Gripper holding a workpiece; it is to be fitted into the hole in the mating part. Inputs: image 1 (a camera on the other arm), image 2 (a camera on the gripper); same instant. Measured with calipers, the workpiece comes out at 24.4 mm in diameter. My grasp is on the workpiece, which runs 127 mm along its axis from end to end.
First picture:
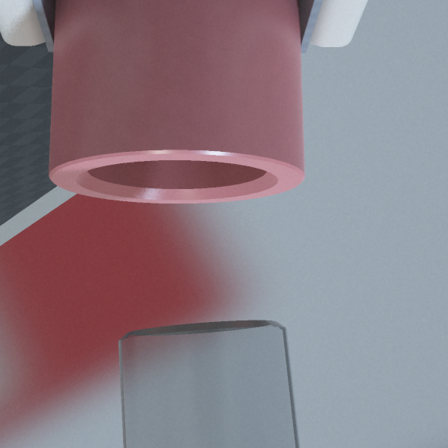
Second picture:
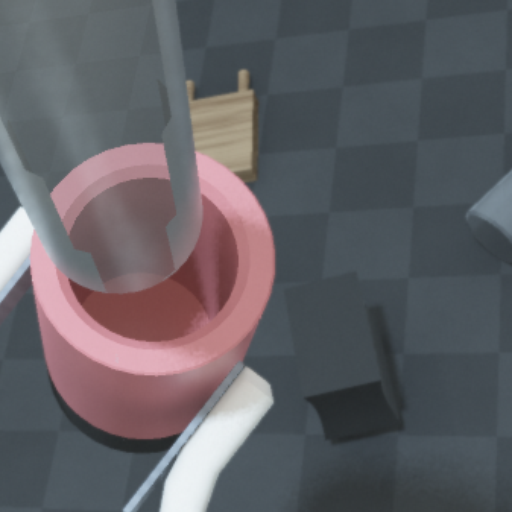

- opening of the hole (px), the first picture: (176, 183)
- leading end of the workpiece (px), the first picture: (201, 328)
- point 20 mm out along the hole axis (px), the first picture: (176, 311)
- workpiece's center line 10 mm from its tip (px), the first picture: (207, 400)
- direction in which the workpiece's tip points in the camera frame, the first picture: [-0.07, -0.96, 0.27]
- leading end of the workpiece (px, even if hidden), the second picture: (119, 215)
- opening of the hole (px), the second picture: (151, 254)
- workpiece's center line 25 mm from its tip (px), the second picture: (101, 156)
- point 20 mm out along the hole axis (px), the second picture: (156, 214)
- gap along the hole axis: 22.4 mm
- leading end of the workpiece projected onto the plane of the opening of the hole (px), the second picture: (118, 260)
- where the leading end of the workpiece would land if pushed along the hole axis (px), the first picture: (201, 177)

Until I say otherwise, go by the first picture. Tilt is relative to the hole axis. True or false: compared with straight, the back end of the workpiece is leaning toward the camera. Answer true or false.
true

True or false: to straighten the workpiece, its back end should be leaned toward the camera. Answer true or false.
false

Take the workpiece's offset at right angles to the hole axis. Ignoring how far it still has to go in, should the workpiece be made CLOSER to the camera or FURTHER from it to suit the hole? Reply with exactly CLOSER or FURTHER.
FURTHER

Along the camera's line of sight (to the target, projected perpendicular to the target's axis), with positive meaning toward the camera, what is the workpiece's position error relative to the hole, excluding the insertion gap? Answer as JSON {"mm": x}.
{"mm": 4.1}

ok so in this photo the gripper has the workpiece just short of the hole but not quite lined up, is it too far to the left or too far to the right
too far to the right

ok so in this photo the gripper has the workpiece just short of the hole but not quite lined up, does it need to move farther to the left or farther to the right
farther to the left

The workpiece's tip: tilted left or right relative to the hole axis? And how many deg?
left, 4 deg

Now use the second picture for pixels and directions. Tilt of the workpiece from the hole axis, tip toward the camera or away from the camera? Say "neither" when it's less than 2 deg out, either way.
neither

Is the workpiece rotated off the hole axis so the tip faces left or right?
right

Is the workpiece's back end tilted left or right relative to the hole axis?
left
